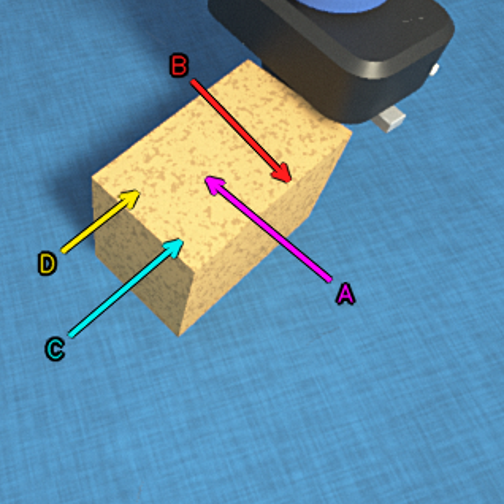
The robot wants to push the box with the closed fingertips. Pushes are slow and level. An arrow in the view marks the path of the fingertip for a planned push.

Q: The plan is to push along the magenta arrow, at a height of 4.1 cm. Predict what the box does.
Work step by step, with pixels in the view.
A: The push goes from (329, 279) to (208, 179).
In the view, it goes mostly left.
The center of mass is at (212, 199). Projected to the push's height, it's at (216, 186).
The push's line passes through the center of mass.
Pushing left, through the center of mass, slides it with almost no turn.
Answer: It slides along with almost no turn.
